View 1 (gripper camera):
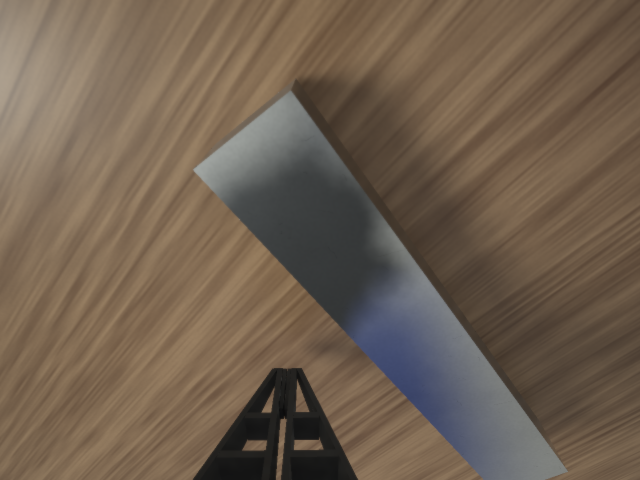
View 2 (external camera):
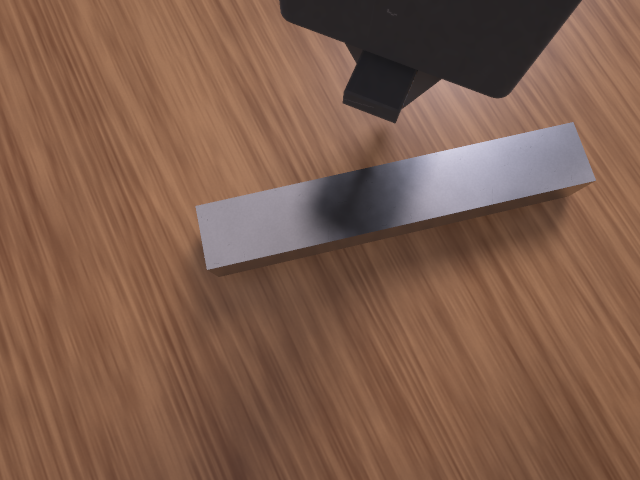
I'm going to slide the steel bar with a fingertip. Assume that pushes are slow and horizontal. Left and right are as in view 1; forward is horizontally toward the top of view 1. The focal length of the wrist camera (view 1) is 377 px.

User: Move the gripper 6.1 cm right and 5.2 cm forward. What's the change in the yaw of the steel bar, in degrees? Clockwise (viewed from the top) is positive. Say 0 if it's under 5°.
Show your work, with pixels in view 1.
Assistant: The push goes from (287, 373) to (519, 227).
In view 1, it goes mostly right.
The center of mass is at (420, 334).
The push's line passes above the center of mass.
Pushing right, above the center of mass, turns it clockwise.
Answer: 40

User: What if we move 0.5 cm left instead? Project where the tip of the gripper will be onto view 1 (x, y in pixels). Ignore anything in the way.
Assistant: (270, 373)

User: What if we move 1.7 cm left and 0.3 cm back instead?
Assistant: (235, 380)
